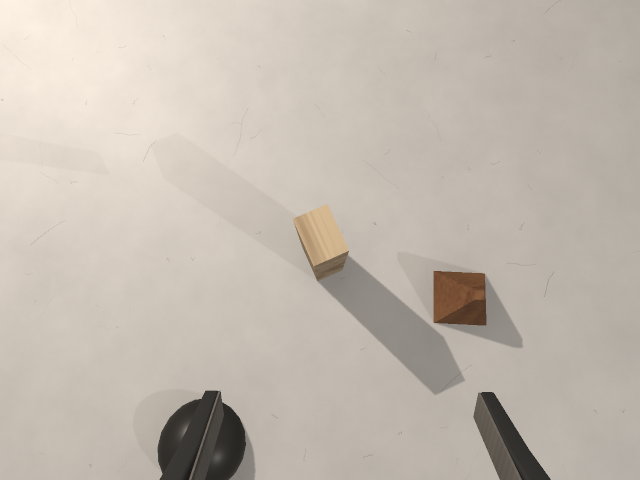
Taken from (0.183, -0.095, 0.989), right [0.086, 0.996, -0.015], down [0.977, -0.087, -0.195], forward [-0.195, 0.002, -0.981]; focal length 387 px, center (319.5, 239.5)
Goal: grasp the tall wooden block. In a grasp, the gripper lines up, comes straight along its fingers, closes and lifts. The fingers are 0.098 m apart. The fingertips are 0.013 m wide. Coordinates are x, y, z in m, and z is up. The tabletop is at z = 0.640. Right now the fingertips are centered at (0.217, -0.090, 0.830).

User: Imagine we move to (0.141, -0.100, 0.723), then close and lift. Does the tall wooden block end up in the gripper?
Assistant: Yes.
